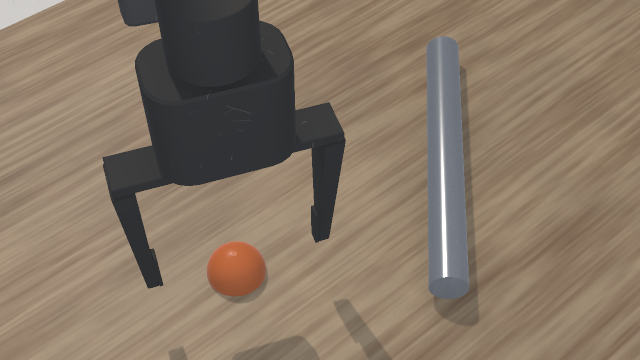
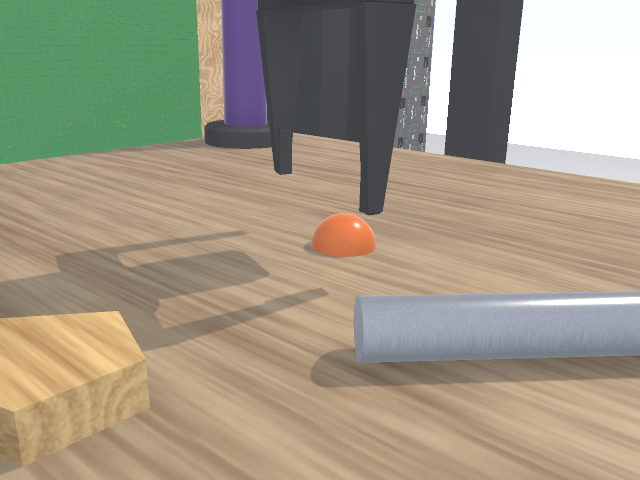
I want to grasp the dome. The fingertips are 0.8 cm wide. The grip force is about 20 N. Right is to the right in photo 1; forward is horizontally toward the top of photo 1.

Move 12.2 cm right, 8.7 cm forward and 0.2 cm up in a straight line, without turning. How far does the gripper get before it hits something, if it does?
All the way
